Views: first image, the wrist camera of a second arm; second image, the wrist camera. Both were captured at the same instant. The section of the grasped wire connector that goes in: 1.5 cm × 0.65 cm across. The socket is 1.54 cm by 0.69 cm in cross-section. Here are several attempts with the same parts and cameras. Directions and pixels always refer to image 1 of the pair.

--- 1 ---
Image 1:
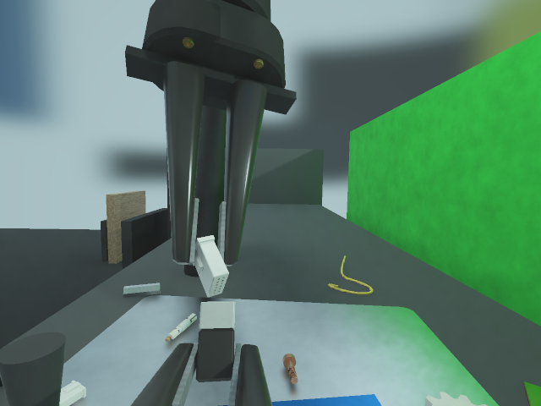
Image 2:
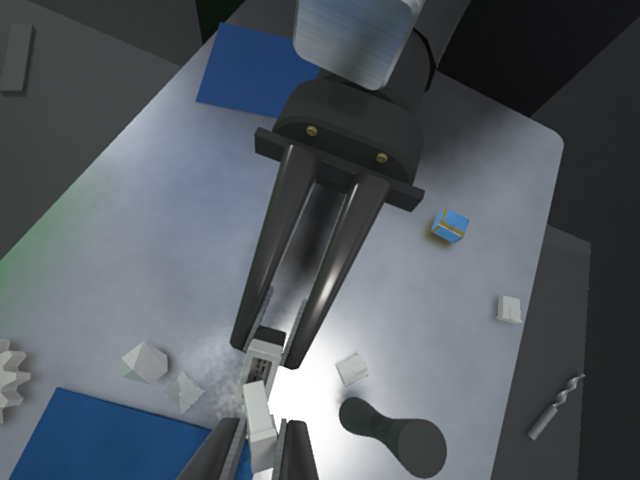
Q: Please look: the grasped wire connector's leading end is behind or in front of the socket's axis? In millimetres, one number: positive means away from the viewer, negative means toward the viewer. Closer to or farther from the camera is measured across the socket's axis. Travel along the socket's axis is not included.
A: 2.2
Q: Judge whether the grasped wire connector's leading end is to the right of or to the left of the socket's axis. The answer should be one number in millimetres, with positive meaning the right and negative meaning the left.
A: -0.5
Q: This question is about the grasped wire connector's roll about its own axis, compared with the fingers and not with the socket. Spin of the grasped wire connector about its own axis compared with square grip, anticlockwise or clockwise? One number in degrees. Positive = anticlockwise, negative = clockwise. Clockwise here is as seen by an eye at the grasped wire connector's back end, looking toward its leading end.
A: -2
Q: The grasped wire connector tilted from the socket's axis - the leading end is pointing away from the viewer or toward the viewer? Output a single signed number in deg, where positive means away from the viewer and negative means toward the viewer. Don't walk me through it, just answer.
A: -22
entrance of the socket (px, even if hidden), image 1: (218, 302)
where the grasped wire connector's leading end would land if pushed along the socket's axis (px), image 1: (217, 303)
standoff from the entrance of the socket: 6.4 mm

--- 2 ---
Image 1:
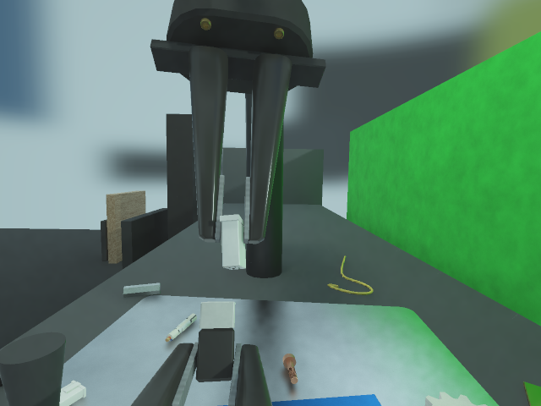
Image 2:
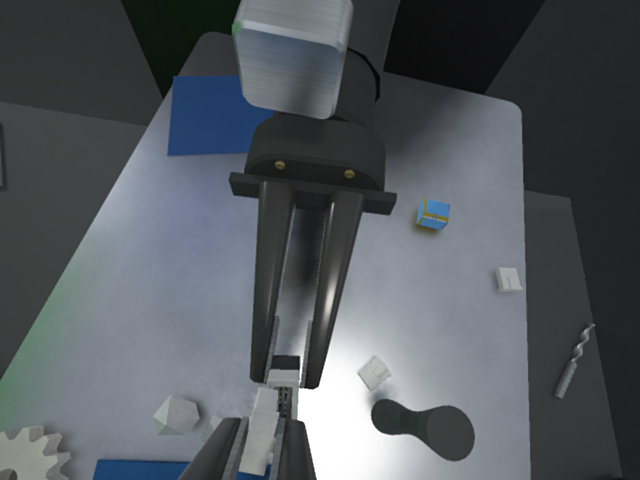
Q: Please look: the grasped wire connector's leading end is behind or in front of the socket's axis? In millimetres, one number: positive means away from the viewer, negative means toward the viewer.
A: -5.5
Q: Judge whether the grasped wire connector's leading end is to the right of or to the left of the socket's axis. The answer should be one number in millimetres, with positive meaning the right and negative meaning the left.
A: 5.6
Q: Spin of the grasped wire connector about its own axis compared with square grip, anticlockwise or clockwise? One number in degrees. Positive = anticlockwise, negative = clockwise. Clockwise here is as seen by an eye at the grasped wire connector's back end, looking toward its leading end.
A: -12
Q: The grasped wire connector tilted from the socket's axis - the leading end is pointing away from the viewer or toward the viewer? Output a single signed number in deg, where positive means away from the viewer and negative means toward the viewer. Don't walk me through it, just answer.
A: 5
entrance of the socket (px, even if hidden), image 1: (218, 302)
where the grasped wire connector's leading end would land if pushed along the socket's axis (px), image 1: (234, 302)
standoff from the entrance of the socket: 12.1 mm

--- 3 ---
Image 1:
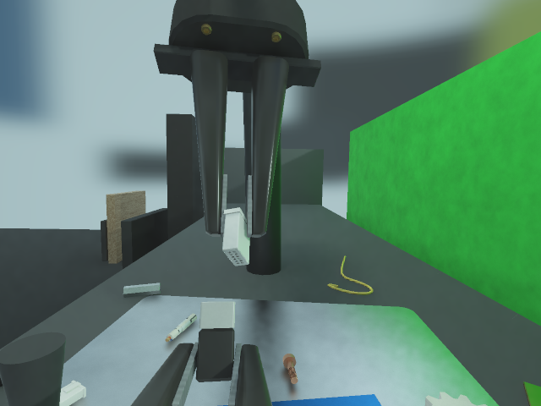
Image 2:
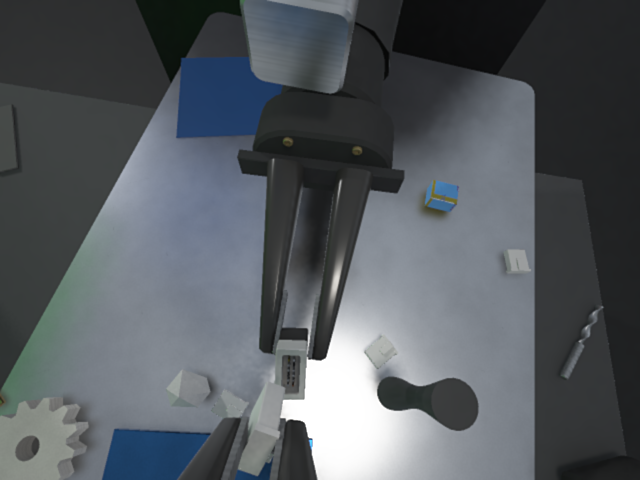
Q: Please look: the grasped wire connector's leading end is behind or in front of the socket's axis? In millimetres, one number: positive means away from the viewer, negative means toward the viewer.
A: 0.1
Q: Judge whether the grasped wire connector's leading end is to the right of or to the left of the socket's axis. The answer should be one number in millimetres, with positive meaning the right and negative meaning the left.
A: 6.1
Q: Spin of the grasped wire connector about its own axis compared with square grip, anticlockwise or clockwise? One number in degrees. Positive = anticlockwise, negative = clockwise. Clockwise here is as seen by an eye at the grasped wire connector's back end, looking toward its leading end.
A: -21
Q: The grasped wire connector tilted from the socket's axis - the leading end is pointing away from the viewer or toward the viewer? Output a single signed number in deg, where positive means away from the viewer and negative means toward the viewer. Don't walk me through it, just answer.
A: -16
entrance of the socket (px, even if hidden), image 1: (218, 302)
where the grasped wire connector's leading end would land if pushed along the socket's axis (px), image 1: (235, 302)
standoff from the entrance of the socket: 17.1 mm

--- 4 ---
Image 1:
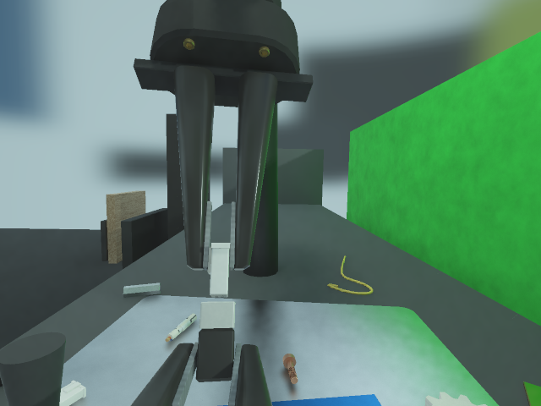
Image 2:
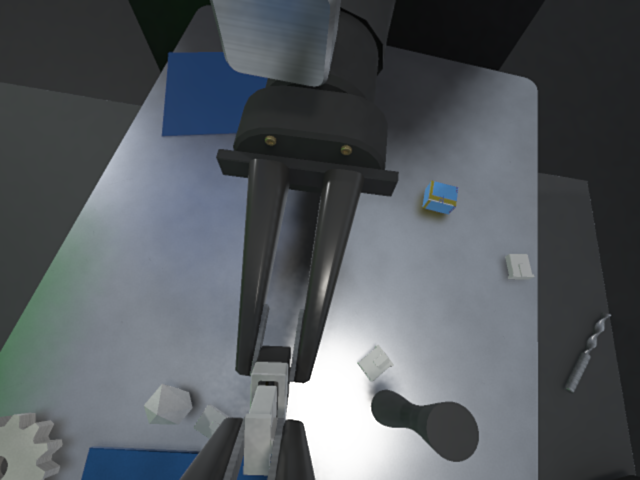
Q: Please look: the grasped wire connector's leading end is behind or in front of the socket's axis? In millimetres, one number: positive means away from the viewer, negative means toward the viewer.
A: 0.0
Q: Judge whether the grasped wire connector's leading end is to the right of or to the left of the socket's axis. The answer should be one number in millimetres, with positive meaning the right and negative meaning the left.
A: 0.0
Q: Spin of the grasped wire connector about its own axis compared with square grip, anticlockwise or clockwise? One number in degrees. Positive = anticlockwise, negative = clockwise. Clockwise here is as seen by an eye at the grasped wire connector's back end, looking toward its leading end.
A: 0
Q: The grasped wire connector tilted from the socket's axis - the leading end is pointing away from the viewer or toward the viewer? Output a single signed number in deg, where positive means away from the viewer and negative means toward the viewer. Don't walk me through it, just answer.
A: 0
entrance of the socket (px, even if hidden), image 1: (218, 302)
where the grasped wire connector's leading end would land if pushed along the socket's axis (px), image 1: (218, 302)
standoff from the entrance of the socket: 2.4 mm

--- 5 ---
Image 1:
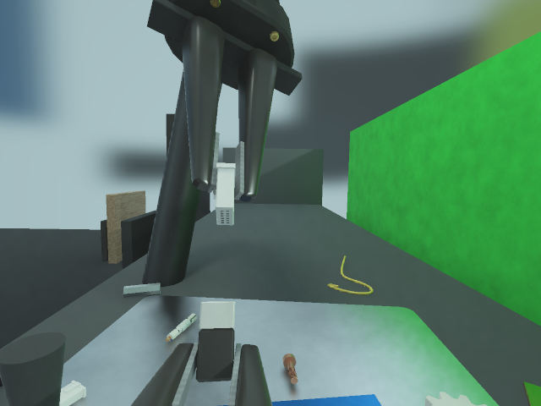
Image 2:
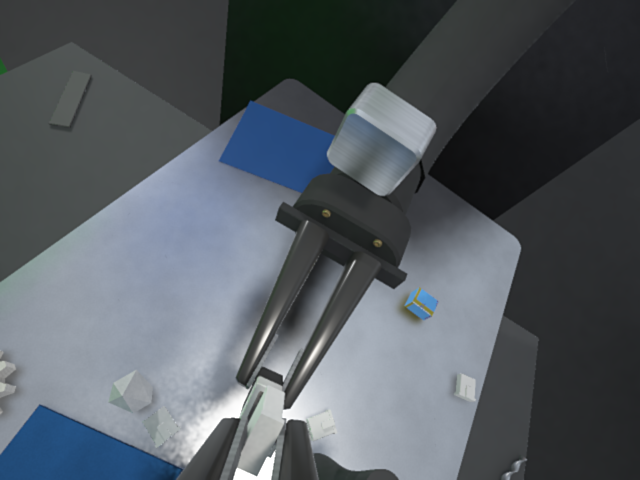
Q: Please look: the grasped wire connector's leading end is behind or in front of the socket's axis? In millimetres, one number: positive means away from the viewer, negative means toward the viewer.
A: -13.9
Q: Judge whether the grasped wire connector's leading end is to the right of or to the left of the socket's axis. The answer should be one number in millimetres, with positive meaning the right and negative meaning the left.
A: 0.9
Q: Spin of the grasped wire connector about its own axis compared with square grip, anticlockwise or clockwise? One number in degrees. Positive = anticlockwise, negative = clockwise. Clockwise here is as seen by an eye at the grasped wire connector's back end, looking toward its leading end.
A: -24
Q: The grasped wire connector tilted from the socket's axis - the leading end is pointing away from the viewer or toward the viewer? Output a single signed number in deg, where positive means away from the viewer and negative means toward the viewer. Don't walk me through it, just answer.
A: -7
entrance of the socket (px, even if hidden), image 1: (218, 302)
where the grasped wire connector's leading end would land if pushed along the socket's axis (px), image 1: (221, 300)
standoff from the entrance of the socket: 29.4 mm
